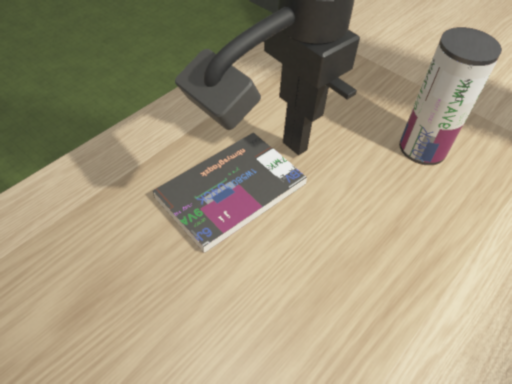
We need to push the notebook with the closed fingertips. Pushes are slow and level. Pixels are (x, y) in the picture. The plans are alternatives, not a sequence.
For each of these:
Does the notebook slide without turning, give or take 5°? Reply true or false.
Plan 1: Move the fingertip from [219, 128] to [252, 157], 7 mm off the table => false
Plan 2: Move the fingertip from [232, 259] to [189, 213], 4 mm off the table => false
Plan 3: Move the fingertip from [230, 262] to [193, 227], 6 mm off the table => false
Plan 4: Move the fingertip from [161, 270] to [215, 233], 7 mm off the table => false
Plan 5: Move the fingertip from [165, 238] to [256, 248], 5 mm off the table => false
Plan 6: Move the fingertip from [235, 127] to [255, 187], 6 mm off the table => false
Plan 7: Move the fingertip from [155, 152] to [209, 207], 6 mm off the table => false
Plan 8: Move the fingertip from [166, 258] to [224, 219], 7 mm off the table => false
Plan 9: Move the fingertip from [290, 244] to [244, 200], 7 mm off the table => true
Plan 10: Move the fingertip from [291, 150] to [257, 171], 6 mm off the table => true
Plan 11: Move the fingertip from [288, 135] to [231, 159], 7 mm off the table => false
